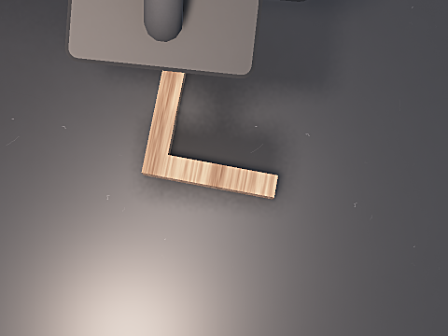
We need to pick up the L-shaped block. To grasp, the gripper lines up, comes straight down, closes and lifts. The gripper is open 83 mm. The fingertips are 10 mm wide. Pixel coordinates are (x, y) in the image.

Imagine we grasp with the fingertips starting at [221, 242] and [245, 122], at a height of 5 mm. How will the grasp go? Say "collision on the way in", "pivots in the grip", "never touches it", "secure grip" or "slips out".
secure grip
